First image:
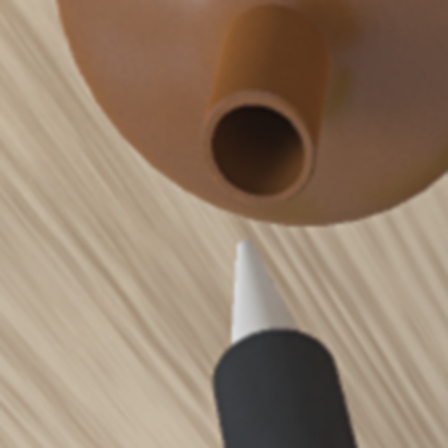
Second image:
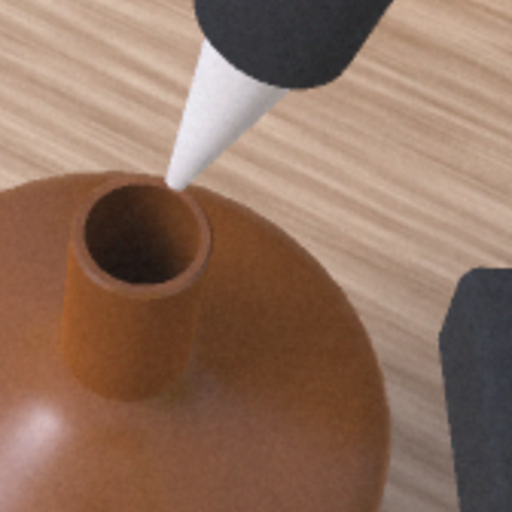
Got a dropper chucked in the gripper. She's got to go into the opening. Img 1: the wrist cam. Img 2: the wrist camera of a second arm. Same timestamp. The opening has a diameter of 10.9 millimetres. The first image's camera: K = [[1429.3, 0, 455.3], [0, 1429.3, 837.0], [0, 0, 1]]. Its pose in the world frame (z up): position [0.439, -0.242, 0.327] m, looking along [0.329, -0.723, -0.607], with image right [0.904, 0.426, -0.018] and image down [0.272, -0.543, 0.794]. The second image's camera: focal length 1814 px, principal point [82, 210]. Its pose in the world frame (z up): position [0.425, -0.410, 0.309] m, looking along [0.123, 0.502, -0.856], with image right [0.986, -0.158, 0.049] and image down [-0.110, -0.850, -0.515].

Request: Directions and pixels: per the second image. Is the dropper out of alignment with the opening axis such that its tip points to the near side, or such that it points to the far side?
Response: Near side
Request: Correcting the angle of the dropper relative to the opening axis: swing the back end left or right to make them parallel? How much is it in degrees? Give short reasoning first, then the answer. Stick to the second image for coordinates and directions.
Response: Tip at [176, 181]
20 mm back along its center line: [263, 37]
If it were straight, that would be at [200, 41]
The difference has a component of 61.9 px right
At about 13.17 px/mm, that's 61.9 / 13.17 = 4.7 mm
Its back end leans asin(4.7 / 20) = 14° that way, so its tip points left
Answer: 14° left
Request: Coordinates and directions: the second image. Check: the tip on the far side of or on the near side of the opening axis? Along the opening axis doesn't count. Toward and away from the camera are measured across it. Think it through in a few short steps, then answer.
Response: The second image: tip at [176, 181], opening at [142, 233]
The first image: tip at [245, 247], opening at [258, 151]
Let g be the gap along the axis, d the offset away from the second image's camera, and s the offset to the right in the second image
s ≈ 2.2 mm
In the second image it looks 4.9 mm out along the axis: 0.51 g + 0.86 d - 0.01 s = 4.9
In the first image it looks 9.8 mm out along the axis: 0.47 g - 0.79 d + 0.39 s = 9.8
Solving: g = 14.3 mm, d = -2.8 mm
Answer: Near side
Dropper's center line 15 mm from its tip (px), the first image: [265, 335]
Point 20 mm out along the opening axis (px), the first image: [239, 245]
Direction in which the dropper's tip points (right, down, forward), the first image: [-0.21, -0.83, 0.51]
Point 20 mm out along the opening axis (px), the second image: [160, 113]
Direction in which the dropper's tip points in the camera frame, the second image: [-0.29, 0.54, 0.79]
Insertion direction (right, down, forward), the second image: [-0.05, 0.51, 0.86]
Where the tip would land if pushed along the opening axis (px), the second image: [161, 263]
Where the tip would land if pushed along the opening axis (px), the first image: [258, 181]
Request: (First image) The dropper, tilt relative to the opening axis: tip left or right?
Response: Left
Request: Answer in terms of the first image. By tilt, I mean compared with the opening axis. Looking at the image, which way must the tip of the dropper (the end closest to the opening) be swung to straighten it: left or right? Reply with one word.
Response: right
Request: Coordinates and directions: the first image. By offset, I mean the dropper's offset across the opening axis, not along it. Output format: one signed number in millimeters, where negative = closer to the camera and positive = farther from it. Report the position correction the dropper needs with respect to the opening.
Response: -3.5
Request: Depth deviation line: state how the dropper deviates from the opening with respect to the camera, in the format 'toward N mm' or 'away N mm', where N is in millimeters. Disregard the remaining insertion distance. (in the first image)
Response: away 3.5 mm
